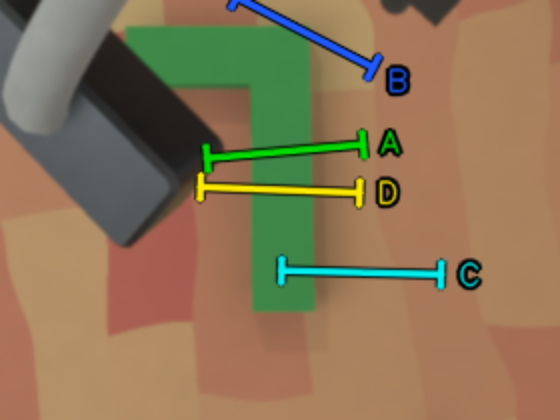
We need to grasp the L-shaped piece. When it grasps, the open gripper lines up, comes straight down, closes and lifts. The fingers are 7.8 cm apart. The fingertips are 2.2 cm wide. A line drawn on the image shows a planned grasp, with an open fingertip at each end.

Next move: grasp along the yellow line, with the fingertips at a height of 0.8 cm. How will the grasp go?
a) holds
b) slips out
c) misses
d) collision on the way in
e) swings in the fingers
a
